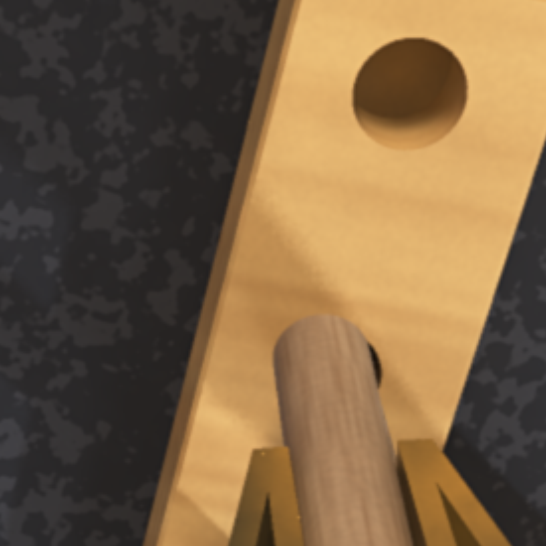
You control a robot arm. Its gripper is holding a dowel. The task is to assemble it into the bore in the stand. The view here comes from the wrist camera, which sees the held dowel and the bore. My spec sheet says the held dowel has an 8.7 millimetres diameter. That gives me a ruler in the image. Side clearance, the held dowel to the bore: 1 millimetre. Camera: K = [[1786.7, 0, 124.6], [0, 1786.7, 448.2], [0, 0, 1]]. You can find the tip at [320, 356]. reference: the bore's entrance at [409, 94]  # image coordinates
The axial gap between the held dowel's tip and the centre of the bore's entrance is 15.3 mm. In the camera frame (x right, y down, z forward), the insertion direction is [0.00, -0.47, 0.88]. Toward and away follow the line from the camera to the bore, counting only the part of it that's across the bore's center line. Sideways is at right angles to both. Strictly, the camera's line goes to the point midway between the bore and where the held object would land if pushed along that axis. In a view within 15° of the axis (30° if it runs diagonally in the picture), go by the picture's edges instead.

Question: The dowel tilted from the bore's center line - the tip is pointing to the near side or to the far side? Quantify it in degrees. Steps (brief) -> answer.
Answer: If it were straight, the dowel would be seen about 26° from end-on
It's seen about 30° from end-on
Its rear end leans 30 - 26 = 4° to the far side, so its tip points to the near side
Answer: 4° to the near side
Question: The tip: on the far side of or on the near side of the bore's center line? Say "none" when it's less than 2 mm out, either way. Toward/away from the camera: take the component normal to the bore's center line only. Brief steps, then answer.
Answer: Tip at [320, 356], bore at [409, 94]
Gap along the axis ≈ 15.3 mm
Pushed straight in, it lands at [306, 291]
Its miss has a component of 152.2 px to the far side
Scale that way ≈ 9.8 px/mm
Offset = 152.2 / 9.8 = 15.5 mm
Answer: Far side
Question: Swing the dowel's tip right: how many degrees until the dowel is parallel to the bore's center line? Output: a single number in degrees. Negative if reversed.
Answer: -2
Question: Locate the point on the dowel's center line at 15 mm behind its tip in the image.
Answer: [336, 445]
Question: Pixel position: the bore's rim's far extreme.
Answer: [425, 146]
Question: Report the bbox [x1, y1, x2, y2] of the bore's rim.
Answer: [352, 37, 467, 150]
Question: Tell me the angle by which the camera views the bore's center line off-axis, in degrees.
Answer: 19
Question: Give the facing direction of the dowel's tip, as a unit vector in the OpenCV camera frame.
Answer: [0.00, -0.54, 0.84]
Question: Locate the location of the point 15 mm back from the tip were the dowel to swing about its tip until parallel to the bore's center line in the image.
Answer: [337, 432]
